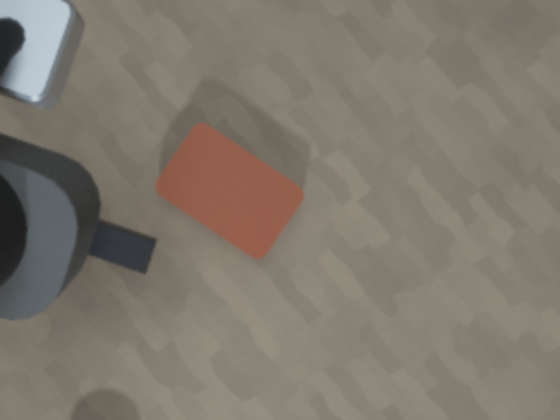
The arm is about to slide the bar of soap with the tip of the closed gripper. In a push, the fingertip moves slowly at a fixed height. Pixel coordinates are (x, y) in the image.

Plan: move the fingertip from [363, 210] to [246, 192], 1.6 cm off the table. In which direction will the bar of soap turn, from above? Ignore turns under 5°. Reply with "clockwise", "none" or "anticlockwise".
none
